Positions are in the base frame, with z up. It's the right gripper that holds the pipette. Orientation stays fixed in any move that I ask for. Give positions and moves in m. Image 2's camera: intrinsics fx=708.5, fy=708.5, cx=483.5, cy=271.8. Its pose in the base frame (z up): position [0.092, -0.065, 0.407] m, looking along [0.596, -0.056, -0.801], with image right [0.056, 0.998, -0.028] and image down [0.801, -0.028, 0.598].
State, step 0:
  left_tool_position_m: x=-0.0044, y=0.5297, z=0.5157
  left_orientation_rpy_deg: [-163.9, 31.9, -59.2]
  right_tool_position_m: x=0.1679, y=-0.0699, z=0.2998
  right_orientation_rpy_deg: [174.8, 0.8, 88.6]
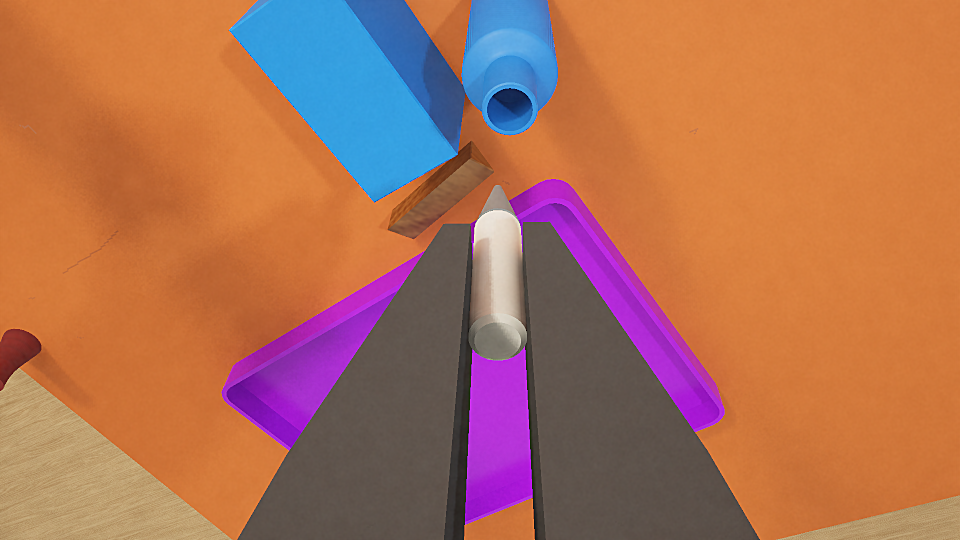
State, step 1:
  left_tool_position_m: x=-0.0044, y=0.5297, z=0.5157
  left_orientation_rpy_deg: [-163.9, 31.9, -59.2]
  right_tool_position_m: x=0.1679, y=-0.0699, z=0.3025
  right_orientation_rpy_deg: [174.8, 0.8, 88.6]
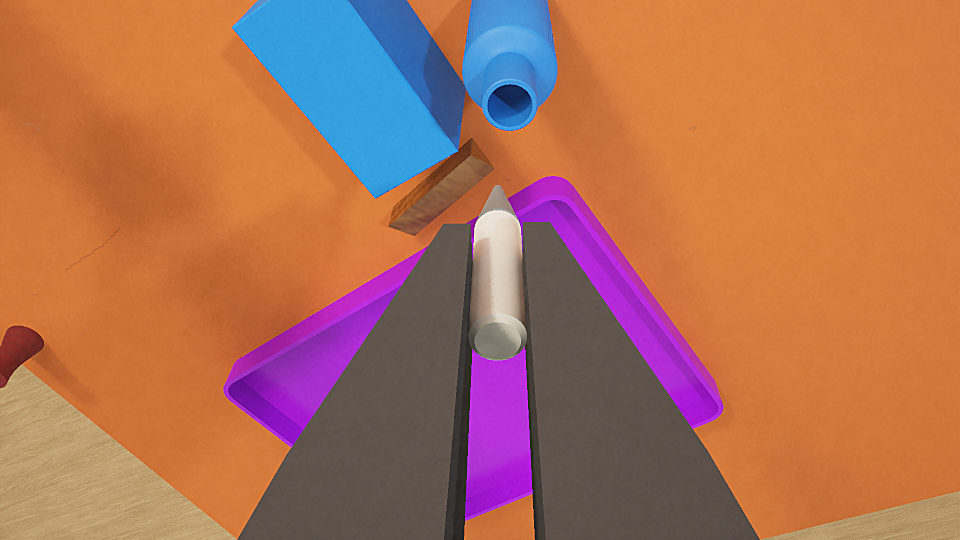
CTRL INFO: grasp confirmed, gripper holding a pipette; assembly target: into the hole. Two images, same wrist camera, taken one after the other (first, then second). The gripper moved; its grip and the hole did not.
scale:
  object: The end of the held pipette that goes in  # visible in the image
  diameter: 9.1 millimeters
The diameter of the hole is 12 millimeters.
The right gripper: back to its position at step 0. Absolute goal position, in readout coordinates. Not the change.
x=0.1679, y=-0.0699, z=0.2998
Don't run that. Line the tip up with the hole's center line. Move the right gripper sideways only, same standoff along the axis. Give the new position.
x=0.1657, y=-0.0671, z=0.3025
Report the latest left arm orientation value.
[-163.9, 31.9, -59.2]
